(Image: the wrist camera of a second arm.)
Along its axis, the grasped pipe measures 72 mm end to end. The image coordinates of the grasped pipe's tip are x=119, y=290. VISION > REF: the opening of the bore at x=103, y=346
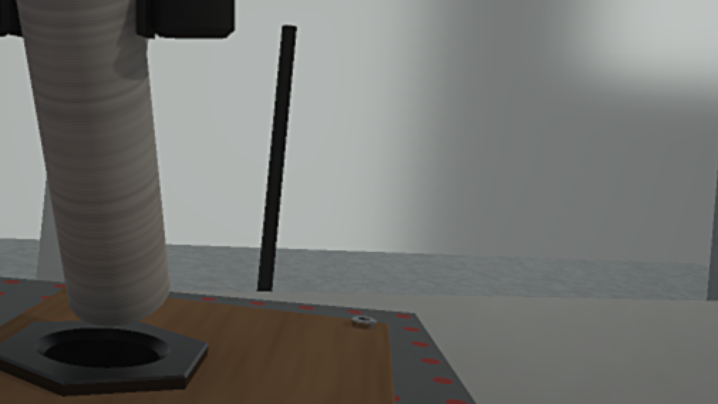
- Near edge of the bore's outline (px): x=101, y=364
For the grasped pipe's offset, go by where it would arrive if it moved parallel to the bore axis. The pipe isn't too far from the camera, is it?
Yes, it is.
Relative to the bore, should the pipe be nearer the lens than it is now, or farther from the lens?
Nearer
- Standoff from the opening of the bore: 7.0 mm
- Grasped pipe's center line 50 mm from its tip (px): x=86, y=44
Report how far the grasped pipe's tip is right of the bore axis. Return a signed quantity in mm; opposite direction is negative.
1.8
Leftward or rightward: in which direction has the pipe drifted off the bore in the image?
Rightward
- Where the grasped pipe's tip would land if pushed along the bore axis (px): x=115, y=328
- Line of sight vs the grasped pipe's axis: 50°
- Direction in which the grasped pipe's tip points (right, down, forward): [0.01, 0.89, 0.46]
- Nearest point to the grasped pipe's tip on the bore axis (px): x=107, y=305
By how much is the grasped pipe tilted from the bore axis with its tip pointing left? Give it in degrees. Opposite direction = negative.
-10
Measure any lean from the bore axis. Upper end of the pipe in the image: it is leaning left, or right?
left
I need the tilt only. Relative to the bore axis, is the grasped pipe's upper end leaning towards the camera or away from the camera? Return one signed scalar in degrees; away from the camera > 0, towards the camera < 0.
-27
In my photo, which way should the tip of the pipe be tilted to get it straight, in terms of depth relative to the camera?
Toward the camera
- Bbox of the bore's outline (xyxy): [44, 330, 160, 364]
